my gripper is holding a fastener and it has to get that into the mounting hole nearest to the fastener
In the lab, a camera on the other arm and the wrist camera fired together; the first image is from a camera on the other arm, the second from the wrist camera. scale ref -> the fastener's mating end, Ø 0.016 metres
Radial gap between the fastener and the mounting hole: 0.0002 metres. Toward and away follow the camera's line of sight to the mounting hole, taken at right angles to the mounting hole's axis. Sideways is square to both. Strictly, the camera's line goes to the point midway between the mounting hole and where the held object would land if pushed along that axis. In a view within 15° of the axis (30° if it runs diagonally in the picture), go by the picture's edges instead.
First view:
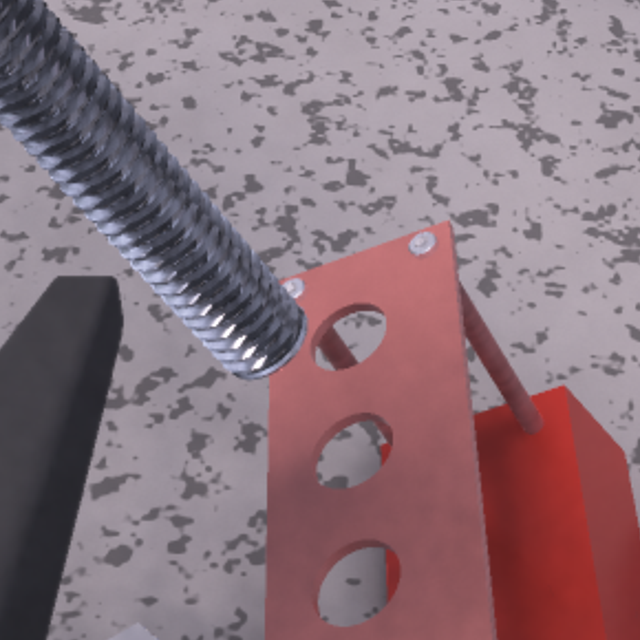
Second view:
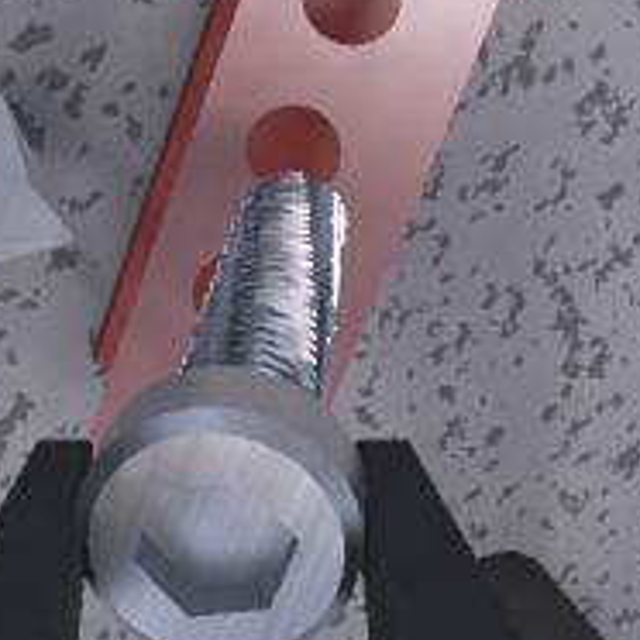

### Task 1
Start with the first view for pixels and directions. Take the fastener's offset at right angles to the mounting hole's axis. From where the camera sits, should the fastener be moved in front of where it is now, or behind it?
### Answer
behind

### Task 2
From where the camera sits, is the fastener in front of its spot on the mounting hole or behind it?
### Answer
in front

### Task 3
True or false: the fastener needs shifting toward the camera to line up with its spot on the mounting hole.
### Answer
False

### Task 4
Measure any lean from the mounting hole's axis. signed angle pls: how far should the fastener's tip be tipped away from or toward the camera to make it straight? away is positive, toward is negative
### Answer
+1.9°

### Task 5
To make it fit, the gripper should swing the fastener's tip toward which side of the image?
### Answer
Left

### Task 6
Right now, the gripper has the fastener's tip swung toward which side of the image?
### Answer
Right
